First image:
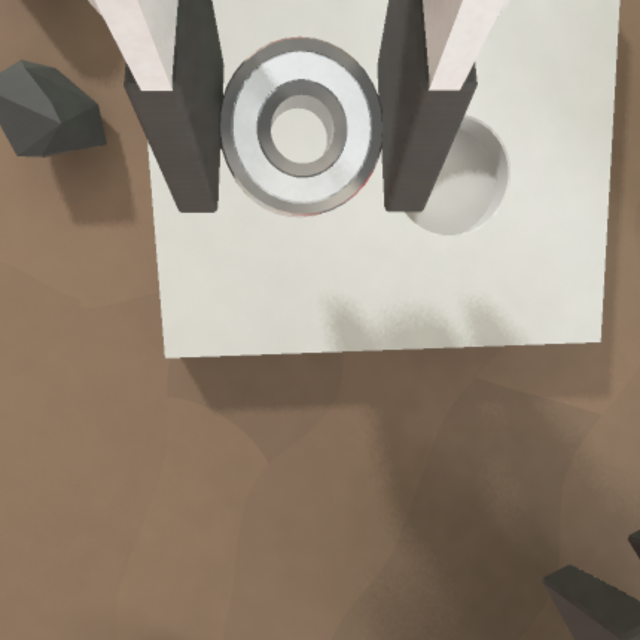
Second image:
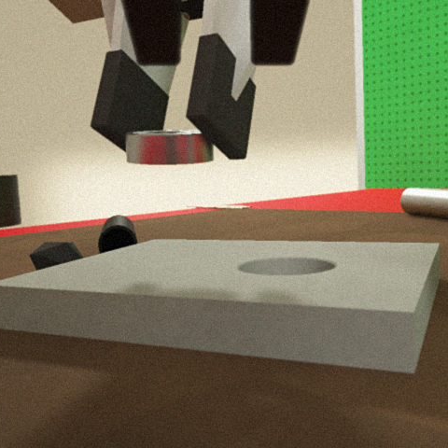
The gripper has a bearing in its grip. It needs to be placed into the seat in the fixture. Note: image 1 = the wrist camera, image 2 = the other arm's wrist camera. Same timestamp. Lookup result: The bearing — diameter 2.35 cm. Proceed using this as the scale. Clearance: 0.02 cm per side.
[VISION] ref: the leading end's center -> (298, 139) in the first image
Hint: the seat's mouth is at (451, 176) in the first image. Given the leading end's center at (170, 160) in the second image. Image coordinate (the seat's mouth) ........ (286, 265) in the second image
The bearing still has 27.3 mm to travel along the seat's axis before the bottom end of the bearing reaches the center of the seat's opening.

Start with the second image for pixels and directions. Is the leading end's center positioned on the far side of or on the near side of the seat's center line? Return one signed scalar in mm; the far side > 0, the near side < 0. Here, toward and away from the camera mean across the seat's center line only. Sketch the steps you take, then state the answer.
The second image: leading end at (170, 160), seat at (286, 265)
The first image: leading end at (298, 139), seat at (451, 176)
Let g be the gap along the axis, d the offset away from the second image's camera, and s the offset to the right in the second image
s ≈ -28.5 mm
In the second image it looks 28.9 mm out along the axis: 0.98 g + 0.18 d + 0.02 s = 28.9
In the first image it looks -17.9 mm across the axis (down is positive): -0.99 d + 0.13 s = -17.9
Solving: g = 27.4 mm, d = 14.3 mm
Answer: 14.3

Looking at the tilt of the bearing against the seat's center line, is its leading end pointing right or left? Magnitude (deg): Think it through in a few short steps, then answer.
Leading end at (170, 160)
10 mm back along its center line: (169, 122)
If it were straight, that would be at (168, 122)
The difference has a component of 1.4 px right
At about 3.75 px/mm, that's 1.4 / 3.75 = 0.4 mm
Its back end leans asin(0.4 / 10) = 2° that way, so its leading end points left
Answer: 2 degrees left

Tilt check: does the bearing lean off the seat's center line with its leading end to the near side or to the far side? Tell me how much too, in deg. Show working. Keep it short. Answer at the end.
Leading end at (170, 160)
10 mm back along its center line: (169, 122)
If it were straight, that would be at (168, 122)
The difference has a component of 0.5 px to the near side
At about 0.48 px/mm, that's 0.5 / 0.48 = 1.0 mm
Its back end leans asin(1.0 / 10) = 6° that way, so its leading end points to the far side
Answer: 6 degrees to the far side

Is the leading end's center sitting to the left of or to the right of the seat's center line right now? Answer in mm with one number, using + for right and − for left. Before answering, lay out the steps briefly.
Leading end at (170, 160), seat at (286, 265)
Gap along the axis ≈ 27.3 mm
Pushed straight in, it lands at (176, 260)
Its miss has a component of 109.5 px left
Scale that way ≈ 3.84 px/mm
Offset = 109.5 / 3.84 = 28.5 mm
Answer: -28.5

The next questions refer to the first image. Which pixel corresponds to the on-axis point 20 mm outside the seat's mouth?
(486, 152)

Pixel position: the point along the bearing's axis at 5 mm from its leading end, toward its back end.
(301, 133)

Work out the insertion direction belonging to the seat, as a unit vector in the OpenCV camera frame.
[0.00, -0.16, 0.99]

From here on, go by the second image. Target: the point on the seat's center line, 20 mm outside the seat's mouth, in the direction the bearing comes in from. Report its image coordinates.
(283, 184)

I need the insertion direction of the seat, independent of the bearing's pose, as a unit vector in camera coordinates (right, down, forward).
[0.05, 0.99, 0.10]

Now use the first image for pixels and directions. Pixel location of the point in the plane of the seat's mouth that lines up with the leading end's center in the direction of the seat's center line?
(299, 175)
